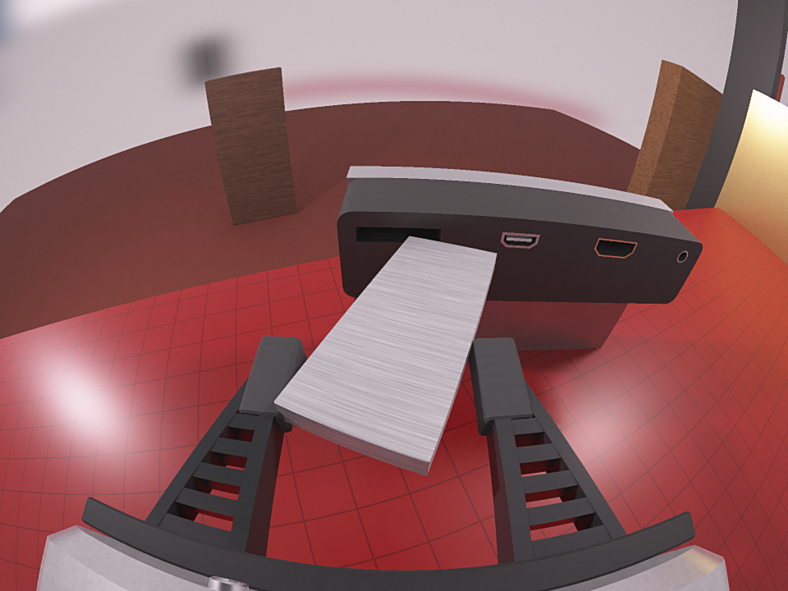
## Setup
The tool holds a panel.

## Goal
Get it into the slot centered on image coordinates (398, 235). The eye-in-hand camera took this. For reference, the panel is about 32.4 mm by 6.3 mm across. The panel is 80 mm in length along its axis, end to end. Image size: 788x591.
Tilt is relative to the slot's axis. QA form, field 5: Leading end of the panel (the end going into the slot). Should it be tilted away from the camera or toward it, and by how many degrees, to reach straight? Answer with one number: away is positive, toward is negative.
-10°
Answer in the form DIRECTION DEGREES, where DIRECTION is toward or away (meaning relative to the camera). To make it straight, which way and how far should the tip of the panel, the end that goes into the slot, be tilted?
toward 10
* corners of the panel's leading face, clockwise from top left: [409, 235], [497, 253], [494, 268], [409, 250]
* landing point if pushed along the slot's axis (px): [447, 233]
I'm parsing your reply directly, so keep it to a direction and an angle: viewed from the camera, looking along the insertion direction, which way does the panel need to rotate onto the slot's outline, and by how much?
clockwise 2°
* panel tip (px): [451, 251]
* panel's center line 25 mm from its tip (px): [432, 287]
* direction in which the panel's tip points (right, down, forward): [0.37, -0.54, 0.76]
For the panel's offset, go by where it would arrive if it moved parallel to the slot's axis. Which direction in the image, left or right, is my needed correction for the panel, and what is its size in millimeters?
Left, 19.2 mm
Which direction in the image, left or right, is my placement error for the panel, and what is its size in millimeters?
Right, 19.2 mm
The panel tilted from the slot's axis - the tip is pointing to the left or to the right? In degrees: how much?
20° right
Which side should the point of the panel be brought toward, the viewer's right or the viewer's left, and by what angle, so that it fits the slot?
The viewer's left, 20°
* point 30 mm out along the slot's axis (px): [398, 284]
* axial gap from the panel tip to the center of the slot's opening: 12.5 mm
